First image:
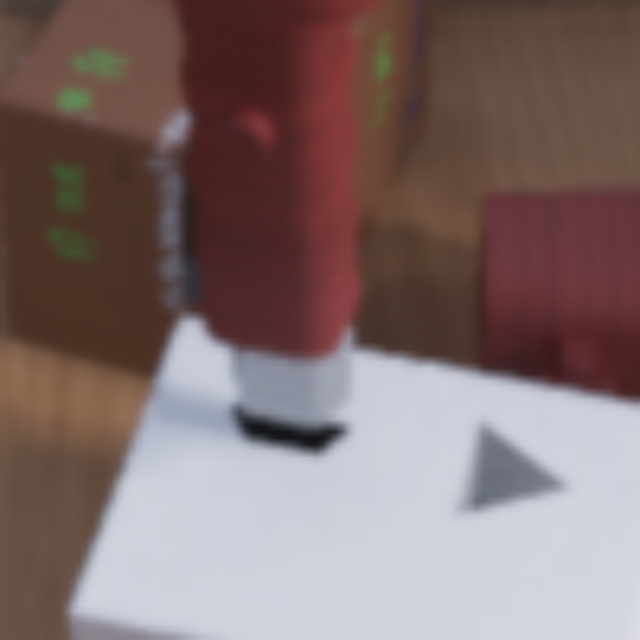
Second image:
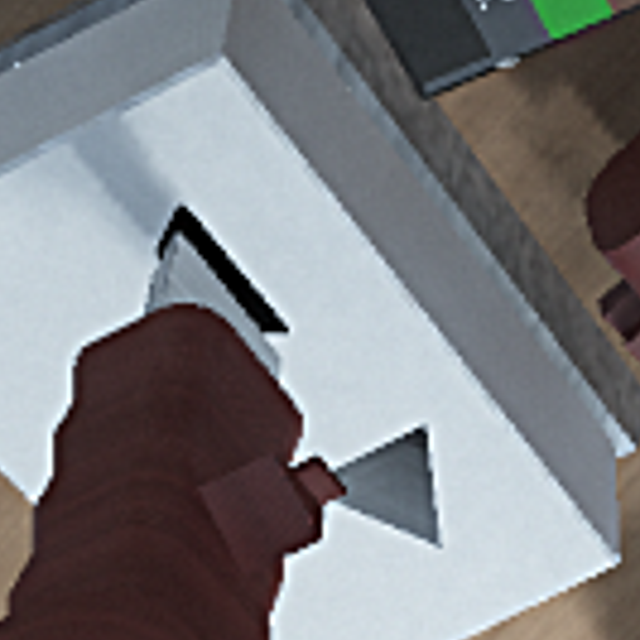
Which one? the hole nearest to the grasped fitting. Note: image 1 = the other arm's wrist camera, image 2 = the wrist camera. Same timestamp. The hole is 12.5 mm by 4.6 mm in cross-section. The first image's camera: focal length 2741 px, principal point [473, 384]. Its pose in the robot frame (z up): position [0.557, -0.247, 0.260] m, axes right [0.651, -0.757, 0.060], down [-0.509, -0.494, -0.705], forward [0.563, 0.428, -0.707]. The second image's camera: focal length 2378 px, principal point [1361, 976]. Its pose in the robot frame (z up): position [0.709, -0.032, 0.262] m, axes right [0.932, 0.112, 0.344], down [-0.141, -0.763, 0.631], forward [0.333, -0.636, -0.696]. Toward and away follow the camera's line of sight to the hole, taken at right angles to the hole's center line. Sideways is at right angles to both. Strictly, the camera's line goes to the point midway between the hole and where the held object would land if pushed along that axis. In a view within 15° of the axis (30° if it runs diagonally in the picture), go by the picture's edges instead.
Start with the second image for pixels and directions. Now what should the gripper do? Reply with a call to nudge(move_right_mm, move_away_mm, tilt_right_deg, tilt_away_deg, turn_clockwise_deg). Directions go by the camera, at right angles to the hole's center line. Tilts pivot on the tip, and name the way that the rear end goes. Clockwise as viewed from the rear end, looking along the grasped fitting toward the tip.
nudge(0.0, 0.0, 0, 1, -1)

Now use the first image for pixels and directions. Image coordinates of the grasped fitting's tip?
[286, 404]

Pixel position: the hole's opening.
[287, 431]

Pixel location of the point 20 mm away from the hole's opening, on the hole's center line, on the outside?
[283, 300]

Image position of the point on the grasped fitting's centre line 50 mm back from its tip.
[265, 24]

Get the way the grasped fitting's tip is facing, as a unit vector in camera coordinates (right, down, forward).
[-0.02, 0.64, 0.77]

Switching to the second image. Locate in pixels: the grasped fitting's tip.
[209, 308]

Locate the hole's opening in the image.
[214, 281]

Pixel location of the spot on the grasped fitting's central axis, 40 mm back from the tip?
[152, 590]

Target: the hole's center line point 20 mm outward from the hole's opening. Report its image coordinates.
[189, 412]

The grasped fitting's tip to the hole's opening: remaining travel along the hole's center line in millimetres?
4.4 mm

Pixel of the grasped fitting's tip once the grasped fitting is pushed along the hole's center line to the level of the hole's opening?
[214, 281]

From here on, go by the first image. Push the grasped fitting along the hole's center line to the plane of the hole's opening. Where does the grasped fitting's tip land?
[287, 431]
